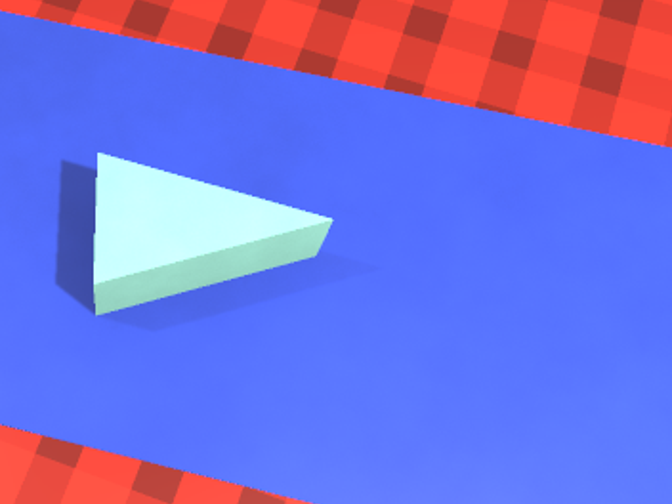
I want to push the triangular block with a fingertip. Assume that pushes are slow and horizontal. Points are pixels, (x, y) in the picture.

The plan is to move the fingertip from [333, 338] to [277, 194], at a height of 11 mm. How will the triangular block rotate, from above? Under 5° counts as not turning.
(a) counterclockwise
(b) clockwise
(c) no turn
a
